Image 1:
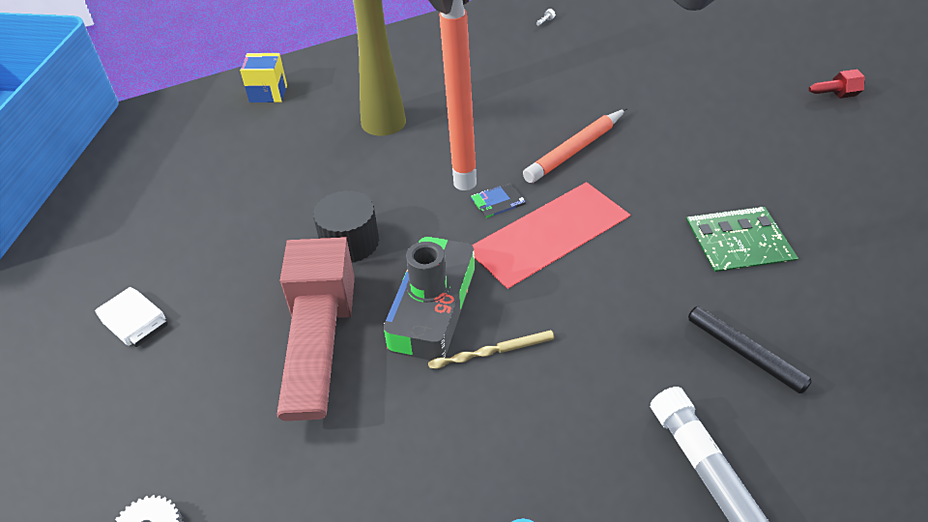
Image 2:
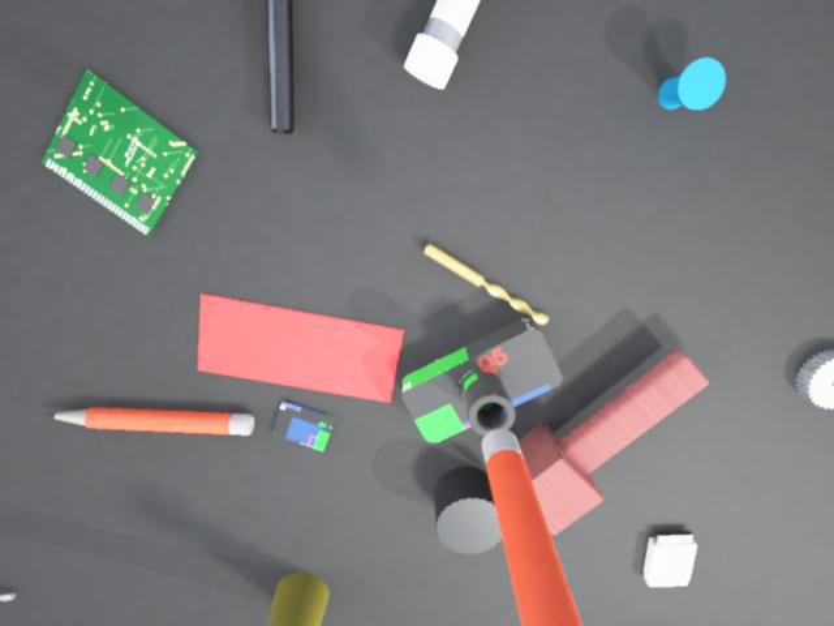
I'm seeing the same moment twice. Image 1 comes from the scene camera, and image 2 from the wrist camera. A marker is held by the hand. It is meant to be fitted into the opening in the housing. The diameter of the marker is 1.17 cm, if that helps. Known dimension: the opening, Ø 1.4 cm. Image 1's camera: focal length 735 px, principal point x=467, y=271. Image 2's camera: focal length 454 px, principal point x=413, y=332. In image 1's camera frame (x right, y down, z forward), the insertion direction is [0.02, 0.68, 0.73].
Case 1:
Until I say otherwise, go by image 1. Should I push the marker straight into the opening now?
No. Tilt the marker's tail end 2° closer to the camera, pivoting on its leading end. Shift the marker 24.2 mm left and 12.2 mm farther from the camera. Then guide it straight in.
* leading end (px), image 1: x=465, y=184
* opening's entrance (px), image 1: x=425, y=254
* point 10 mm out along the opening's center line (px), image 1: x=424, y=242
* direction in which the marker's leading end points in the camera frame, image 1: [0.05, 0.70, 0.71]
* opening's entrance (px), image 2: x=491, y=416
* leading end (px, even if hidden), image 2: x=499, y=442
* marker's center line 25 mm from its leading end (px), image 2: x=514, y=495
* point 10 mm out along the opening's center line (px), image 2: x=495, y=427
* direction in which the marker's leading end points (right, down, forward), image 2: [0.01, -0.37, 0.93]
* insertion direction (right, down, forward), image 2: [0.00, -0.33, 0.94]
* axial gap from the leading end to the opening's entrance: 61.4 mm
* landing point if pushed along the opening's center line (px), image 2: x=474, y=367
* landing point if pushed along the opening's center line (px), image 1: x=468, y=266
